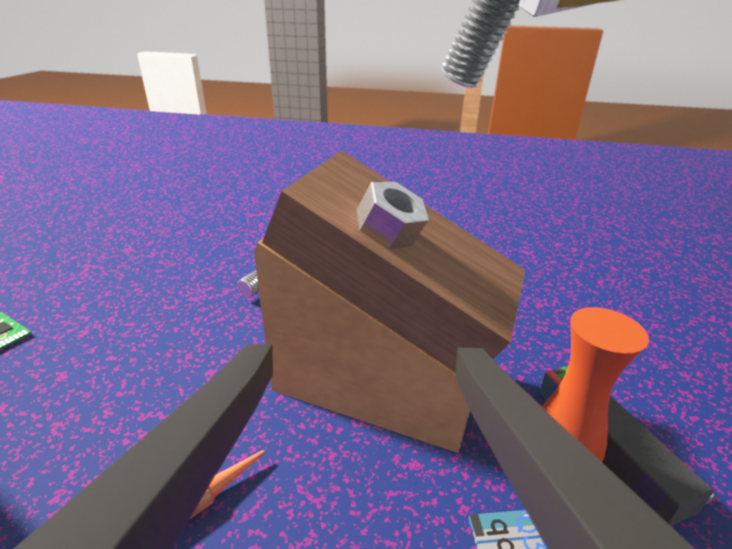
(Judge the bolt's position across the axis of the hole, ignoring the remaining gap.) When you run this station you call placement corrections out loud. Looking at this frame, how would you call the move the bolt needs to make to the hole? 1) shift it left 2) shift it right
2
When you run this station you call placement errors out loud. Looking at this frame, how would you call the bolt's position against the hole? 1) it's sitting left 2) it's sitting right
1
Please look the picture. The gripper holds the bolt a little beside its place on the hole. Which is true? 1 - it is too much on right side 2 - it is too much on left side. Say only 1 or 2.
2
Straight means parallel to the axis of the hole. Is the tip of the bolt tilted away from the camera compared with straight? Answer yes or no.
yes
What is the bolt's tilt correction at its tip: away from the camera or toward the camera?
The tip needs 7° toward the camera.
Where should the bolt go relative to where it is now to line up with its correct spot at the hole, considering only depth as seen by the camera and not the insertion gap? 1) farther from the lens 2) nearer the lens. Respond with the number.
2
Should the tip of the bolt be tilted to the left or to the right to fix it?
The tip should be tilted to the left.
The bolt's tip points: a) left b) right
b
